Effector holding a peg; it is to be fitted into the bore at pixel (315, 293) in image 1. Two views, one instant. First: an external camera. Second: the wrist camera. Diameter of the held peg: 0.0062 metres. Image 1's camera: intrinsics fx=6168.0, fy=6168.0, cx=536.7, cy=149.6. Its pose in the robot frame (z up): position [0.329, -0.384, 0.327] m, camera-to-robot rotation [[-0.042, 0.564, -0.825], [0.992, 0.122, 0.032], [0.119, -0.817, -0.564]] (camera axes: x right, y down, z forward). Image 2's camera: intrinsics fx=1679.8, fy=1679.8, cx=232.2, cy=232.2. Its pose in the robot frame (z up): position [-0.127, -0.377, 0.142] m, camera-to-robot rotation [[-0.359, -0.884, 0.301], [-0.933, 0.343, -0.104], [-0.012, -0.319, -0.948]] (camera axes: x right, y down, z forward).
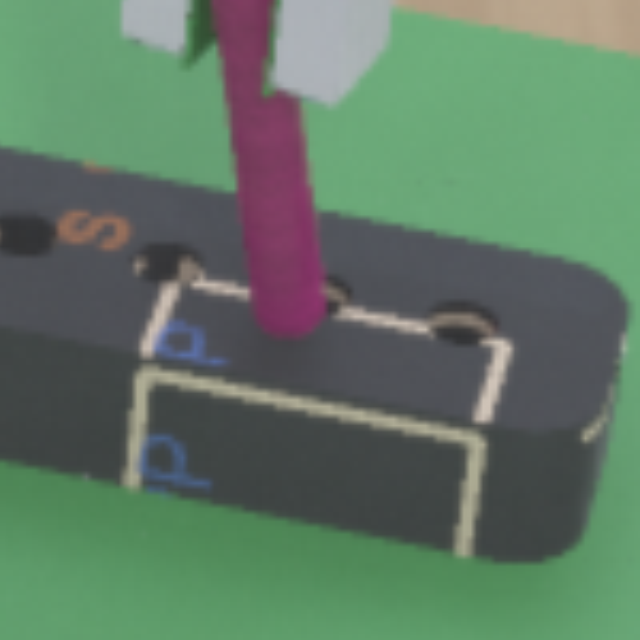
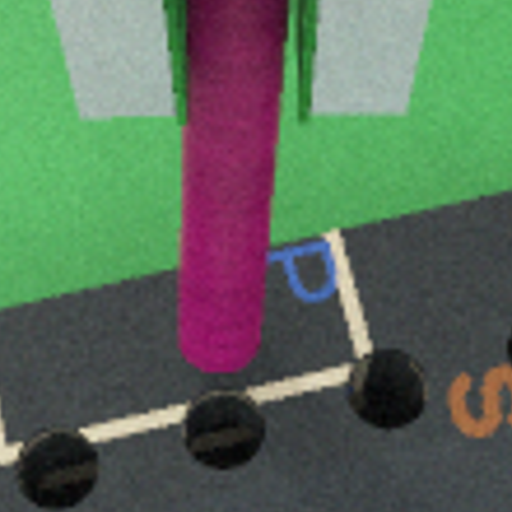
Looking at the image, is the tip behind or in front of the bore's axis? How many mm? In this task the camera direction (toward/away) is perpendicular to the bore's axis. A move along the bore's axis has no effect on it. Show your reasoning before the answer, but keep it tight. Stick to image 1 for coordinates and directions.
Tip at (289, 308), bore at (315, 293)
Gap along the axis ≈ 2.5 mm
Pushed straight in, it lands at (286, 332)
Its miss has a component of 41.8 px toward the viewer
Scale that way ≈ 6.89 px/mm
Offset = 41.8 / 6.89 = 6.1 mm
Final answer: in front, 6.1 mm

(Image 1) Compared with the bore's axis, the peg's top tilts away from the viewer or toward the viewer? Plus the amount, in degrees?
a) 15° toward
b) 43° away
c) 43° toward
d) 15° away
a

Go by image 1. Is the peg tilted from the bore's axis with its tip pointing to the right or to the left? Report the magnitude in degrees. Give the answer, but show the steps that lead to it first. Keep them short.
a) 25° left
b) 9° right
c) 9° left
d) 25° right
Tip at (289, 308)
30 mm back along its center line: (260, 76)
If it were straight, that would be at (324, 15)
The difference has a component of 56.0 px to the left
At about 12.23 px/mm, that's 56.0 / 12.23 = 4.6 mm
Its top leans asin(4.6 / 30) = 9° that way, so its tip points to the right
Final answer: b

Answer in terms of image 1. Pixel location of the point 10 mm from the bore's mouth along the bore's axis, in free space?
(327, 199)

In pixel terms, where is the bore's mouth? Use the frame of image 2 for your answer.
(223, 427)

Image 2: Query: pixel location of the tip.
(219, 338)

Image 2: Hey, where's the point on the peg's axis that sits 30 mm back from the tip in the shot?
(233, 76)

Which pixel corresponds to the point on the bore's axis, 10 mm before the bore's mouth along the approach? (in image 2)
(221, 398)

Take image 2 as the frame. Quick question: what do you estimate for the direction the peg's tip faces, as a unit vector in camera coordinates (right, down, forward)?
[-0.04, 0.59, 0.81]

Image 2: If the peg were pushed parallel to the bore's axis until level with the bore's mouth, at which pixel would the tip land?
(219, 346)

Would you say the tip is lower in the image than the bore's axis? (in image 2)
no

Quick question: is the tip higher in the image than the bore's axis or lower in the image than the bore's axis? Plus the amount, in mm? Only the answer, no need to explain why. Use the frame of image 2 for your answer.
higher, 6.4 mm
